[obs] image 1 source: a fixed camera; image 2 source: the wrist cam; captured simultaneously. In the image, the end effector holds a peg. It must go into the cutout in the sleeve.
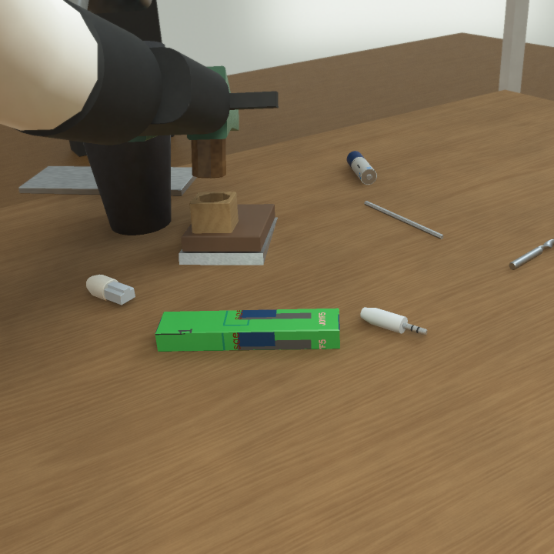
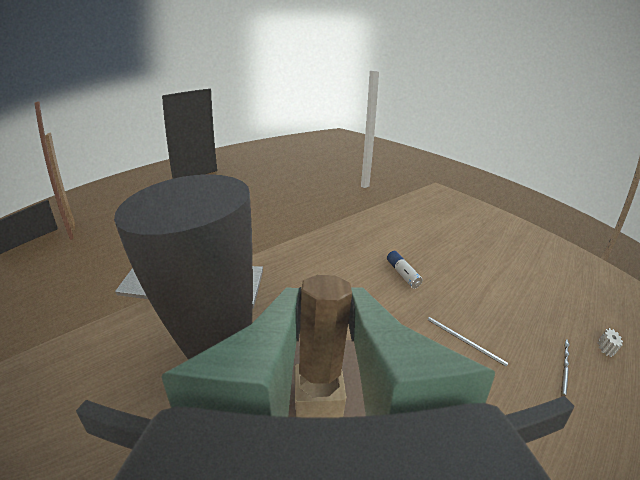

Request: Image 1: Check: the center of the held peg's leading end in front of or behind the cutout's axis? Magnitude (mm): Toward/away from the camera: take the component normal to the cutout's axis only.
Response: in front, 4.2 mm
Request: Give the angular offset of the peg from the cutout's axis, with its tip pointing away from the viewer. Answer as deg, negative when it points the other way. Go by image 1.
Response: -5
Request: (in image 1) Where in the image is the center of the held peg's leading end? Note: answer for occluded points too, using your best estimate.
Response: (209, 175)
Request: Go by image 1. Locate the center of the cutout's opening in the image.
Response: (213, 197)
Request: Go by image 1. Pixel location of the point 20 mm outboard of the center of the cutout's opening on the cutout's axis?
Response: (210, 169)
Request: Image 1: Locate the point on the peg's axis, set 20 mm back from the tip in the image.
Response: (208, 145)
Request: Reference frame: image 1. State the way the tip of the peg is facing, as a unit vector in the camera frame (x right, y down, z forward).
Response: [-0.01, 0.96, 0.29]
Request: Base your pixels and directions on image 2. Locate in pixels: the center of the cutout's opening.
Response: (319, 381)
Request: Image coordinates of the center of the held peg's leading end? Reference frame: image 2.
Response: (319, 369)
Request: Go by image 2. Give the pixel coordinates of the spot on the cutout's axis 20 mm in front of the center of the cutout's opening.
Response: (320, 359)
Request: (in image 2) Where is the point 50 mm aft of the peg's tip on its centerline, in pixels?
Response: (326, 287)
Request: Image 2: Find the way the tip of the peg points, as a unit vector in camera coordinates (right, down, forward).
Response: [-0.06, 0.94, 0.34]
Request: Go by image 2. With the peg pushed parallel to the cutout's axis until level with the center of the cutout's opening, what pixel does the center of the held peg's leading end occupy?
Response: (319, 387)
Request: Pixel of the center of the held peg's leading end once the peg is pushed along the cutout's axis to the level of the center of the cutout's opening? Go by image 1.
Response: (211, 199)
